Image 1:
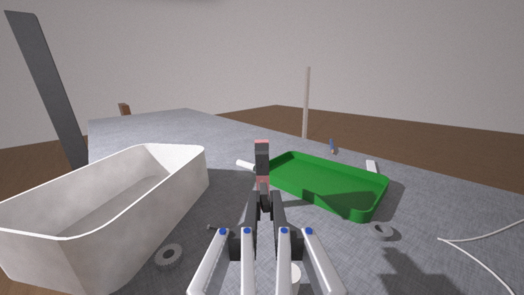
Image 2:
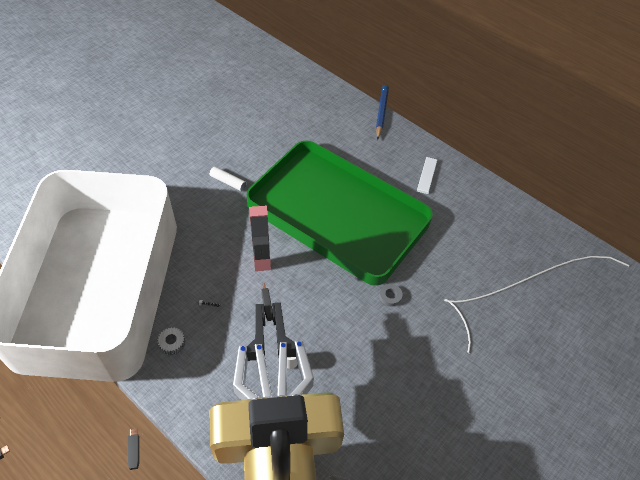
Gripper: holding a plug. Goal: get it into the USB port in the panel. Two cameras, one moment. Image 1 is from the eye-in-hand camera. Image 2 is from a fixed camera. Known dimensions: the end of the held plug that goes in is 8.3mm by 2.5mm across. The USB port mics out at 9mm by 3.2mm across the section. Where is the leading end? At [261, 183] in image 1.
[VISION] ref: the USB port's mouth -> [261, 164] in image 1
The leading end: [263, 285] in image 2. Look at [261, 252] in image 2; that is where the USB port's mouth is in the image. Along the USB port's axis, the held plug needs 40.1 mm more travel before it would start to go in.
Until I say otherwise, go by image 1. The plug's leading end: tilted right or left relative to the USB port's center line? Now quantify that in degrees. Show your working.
Leading end at [261, 183]
30 mm back along its center line: [265, 201]
If it were straight, that would be at [262, 201]
The difference has a component of 3.0 px right
At about 1.18 px/mm, that's 3.0 / 1.18 = 2.5 mm
Its back end leans asin(2.5 / 30) = 5° that way, so its leading end points left
Answer: Left, 5°
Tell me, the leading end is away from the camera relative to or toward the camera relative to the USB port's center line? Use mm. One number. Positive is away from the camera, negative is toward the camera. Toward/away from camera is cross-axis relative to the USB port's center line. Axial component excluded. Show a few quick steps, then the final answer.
Image 1: leading end at [261, 183], USB port at [261, 164]
Image 2: leading end at [263, 285], USB port at [261, 252]
Let g be the gap along the axis, d the offset away from image 1's camera, and s the offset to the right in image 1
s ≈ -0.4 mm
In image 1 it looks 18.3 mm out along the axis: 0.43 g + 0.9 d = 18.3
In image 2 it looks 33.7 mm out along the axis: 0.82 g + 0.57 d + 0.01 s = 33.7
Solving: g = 40.4 mm, d = 1.0 mm
Answer: 1.0
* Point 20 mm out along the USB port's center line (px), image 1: [262, 172]
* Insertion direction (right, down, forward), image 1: [0.01, -0.37, 0.93]
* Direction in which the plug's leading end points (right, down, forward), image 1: [-0.08, -0.36, 0.93]
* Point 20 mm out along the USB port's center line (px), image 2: [262, 268]
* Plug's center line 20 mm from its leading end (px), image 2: [266, 301]
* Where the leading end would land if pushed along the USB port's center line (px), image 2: [261, 252]
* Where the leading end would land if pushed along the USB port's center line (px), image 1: [261, 165]
